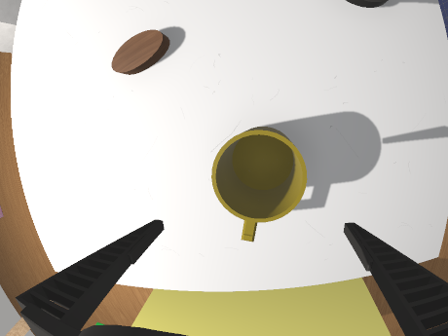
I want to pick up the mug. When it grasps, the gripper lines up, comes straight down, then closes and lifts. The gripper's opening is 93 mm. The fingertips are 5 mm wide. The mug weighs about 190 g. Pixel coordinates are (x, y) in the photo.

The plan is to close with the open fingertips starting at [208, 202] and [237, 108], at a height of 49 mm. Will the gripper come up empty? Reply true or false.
true
